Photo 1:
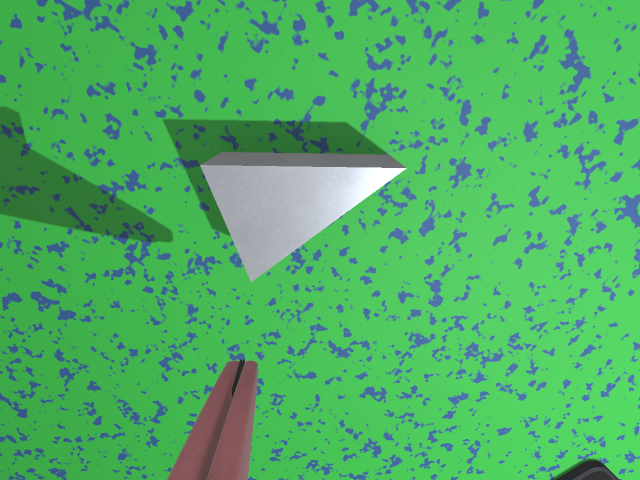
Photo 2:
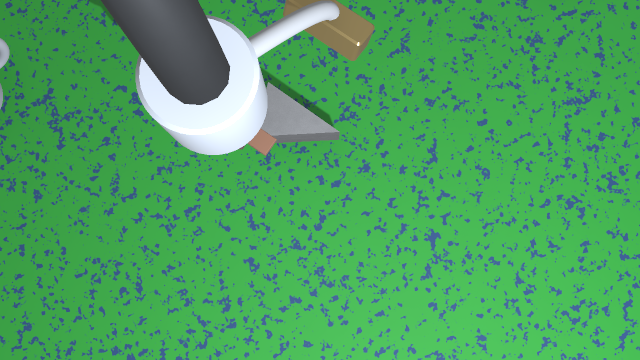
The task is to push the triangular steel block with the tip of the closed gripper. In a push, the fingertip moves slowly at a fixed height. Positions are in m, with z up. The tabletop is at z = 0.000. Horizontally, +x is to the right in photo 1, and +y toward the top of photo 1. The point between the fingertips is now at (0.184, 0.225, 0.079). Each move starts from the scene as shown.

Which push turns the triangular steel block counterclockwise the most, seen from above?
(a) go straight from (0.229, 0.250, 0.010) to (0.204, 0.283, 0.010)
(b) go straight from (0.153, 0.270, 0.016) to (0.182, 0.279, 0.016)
(a)
